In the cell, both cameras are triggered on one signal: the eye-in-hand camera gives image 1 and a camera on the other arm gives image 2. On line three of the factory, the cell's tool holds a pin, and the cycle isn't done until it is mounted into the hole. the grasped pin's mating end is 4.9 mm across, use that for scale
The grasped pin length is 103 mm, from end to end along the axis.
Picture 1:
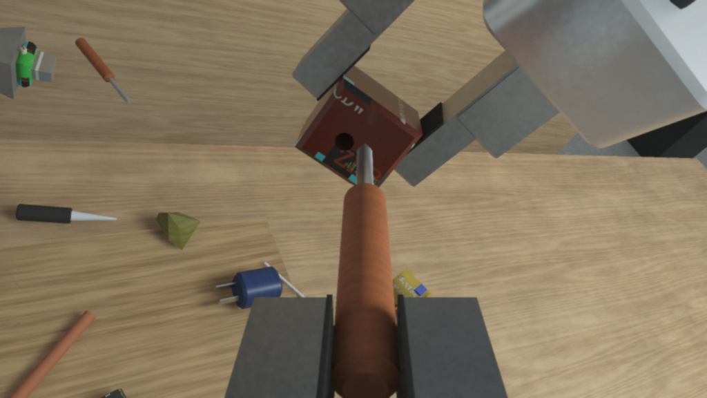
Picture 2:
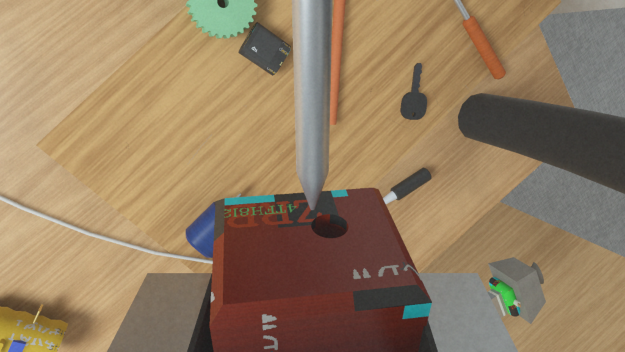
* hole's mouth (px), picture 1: x=344, y=141
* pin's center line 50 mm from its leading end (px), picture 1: x=364, y=218
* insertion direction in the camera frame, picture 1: [0.05, -0.46, 0.89]
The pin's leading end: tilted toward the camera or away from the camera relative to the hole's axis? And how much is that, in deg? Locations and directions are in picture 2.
away, 1°
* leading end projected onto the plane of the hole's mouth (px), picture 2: x=311, y=252
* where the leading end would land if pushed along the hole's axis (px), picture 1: x=365, y=134
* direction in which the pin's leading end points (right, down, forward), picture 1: [0.02, -0.46, 0.89]
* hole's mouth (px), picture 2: x=329, y=225
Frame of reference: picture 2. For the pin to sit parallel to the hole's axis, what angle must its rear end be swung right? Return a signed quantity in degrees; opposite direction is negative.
1
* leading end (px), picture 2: x=312, y=208
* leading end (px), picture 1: x=364, y=144
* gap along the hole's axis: 9.4 mm
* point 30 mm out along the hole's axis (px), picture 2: x=338, y=68
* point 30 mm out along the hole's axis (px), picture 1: x=338, y=177
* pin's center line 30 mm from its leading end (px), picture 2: x=312, y=15
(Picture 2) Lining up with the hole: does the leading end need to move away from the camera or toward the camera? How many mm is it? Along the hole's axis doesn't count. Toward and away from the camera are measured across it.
away, 7.3 mm
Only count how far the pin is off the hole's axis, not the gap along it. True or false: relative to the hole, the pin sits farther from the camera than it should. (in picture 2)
False
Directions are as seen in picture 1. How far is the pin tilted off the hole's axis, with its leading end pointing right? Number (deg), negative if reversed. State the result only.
-2
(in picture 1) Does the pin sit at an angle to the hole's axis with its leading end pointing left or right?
left
